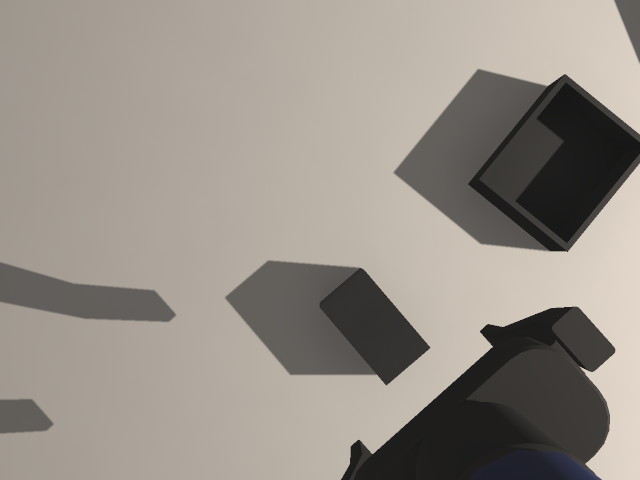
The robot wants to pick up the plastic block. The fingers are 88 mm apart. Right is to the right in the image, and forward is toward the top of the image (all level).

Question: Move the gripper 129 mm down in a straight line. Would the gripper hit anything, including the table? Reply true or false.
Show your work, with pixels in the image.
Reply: Path of the gripper's tip: (431, 398) to (404, 362)
Height above the table: 124 mm to -5 mm
After 125 mm, a finger hits the table at (367, 415).
Answer: true
